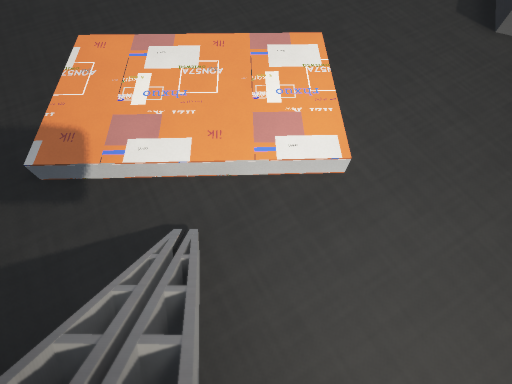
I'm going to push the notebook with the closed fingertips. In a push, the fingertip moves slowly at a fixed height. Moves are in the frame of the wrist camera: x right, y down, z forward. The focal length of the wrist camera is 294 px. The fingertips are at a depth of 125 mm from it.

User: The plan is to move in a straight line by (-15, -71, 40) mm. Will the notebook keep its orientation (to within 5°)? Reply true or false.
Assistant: false
